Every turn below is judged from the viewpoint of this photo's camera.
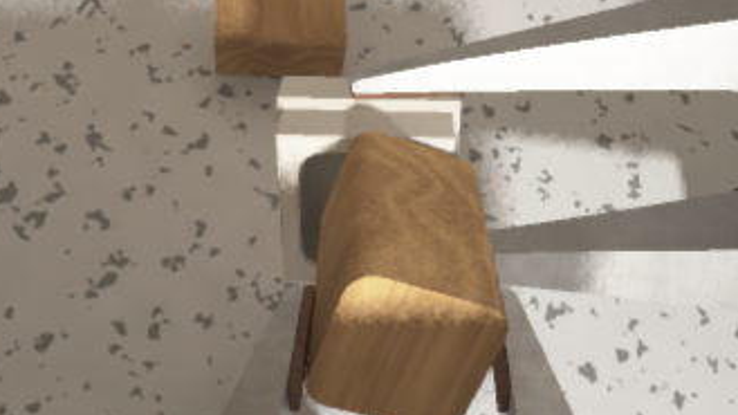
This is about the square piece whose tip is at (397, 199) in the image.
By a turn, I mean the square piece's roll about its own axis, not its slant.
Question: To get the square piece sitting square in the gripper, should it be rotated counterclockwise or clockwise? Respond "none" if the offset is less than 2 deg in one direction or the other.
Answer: Counterclockwise
